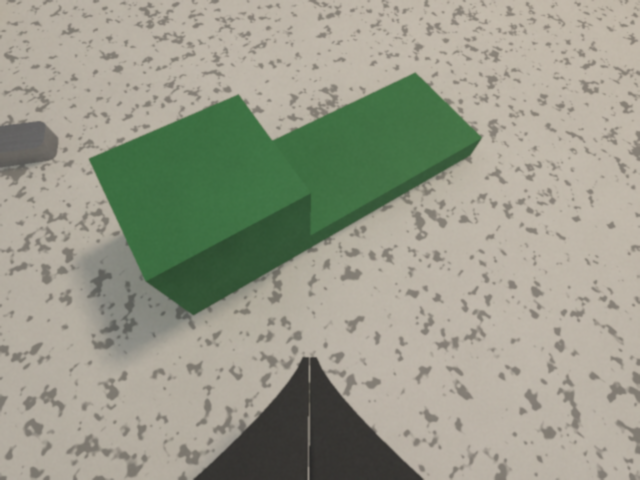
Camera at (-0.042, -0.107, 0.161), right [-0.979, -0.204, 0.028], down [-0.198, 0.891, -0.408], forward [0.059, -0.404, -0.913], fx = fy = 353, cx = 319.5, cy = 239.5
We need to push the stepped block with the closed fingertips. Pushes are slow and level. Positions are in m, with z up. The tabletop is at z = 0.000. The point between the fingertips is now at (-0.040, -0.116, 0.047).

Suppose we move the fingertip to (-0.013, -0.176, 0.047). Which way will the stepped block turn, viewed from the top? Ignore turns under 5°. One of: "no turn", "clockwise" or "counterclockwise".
no turn

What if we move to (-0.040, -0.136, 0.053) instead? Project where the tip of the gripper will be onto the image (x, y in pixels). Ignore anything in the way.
(323, 296)

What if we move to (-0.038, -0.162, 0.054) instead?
(333, 221)

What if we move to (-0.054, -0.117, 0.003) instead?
(342, 378)
